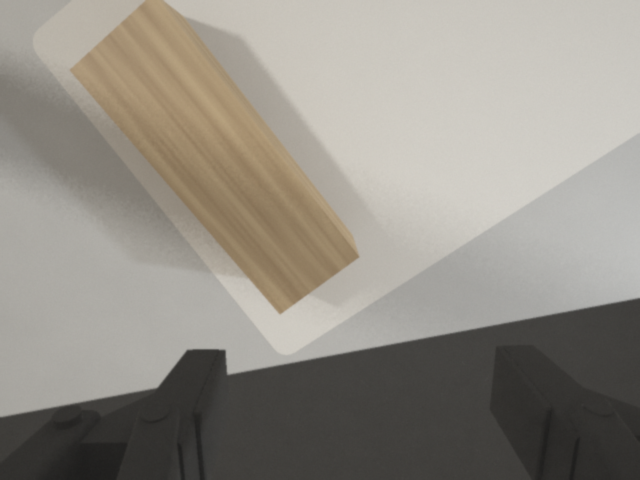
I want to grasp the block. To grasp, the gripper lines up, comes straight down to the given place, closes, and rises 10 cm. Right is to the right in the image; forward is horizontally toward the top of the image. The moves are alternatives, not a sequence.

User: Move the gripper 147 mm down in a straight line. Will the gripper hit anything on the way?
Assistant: No.

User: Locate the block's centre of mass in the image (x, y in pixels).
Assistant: (231, 164)

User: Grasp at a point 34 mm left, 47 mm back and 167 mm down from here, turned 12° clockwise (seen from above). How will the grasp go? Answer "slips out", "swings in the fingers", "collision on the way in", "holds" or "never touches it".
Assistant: slips out

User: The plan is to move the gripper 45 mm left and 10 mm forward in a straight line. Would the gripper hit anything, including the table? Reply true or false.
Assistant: false
